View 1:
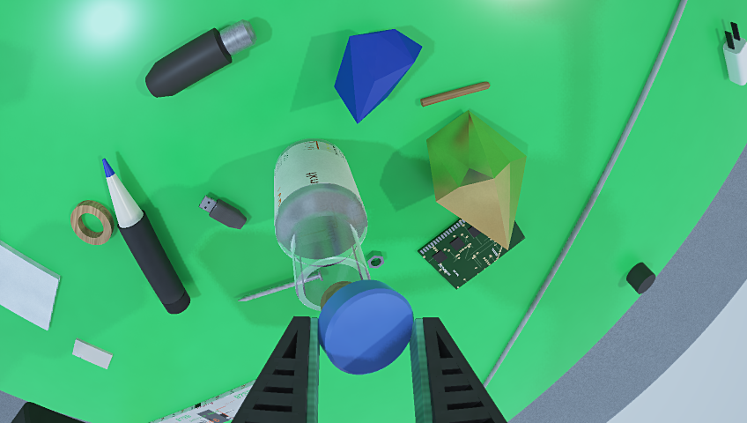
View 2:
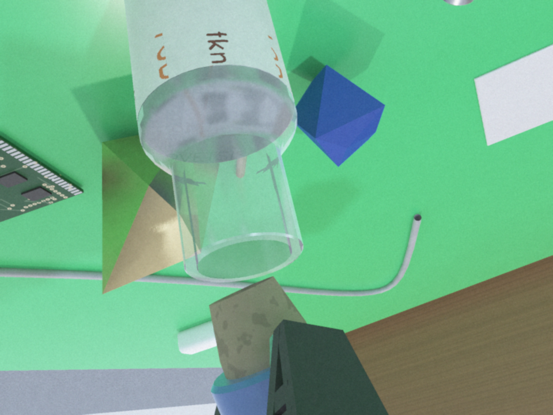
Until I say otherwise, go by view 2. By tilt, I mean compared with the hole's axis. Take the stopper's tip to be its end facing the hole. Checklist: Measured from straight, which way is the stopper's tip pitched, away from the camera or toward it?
The tip is pitched 21° toward the camera.

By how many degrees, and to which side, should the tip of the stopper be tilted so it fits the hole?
13° to the right

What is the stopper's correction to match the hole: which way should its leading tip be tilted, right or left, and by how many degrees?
Right, 13 degrees

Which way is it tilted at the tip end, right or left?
left

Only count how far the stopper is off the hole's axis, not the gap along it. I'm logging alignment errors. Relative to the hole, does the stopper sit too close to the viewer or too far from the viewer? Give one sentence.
It sits too far from the viewer.

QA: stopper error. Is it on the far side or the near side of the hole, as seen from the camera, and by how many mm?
Far side, 1 mm

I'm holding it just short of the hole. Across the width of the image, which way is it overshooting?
To the left.
